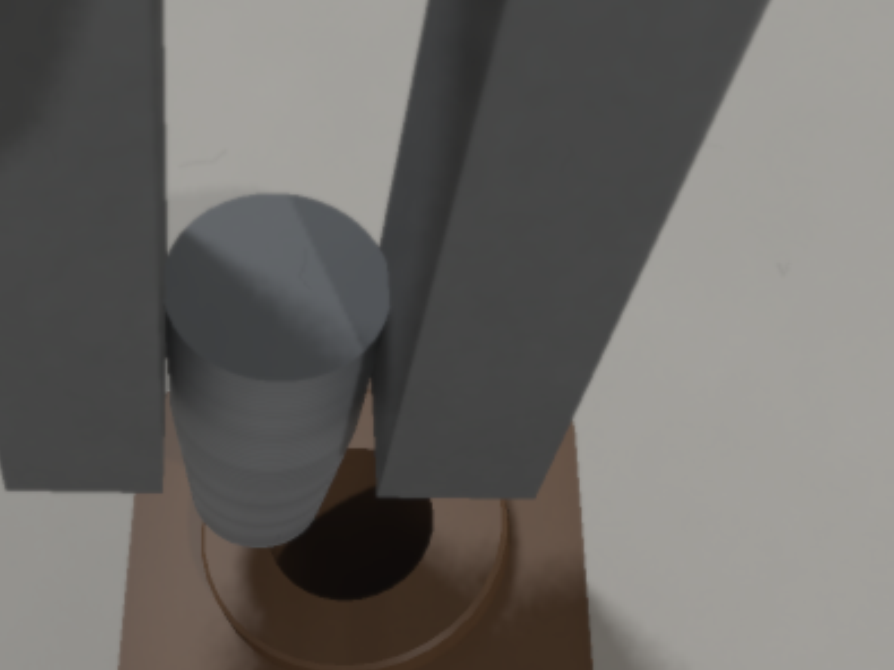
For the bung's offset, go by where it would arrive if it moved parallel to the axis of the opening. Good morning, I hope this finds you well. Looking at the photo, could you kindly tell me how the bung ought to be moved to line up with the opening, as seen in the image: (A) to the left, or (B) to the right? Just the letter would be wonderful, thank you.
B
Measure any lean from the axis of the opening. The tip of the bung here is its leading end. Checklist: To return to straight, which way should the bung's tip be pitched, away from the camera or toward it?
The tip should be pitched 5.3° toward the camera.
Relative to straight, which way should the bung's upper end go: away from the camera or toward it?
Its upper end should go away from the camera.
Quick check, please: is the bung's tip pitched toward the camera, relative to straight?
No
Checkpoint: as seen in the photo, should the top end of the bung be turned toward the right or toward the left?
left
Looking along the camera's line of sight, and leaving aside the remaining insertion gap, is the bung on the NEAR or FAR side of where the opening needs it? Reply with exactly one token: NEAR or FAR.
FAR
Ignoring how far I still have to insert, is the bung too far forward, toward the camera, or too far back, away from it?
It's too far back.
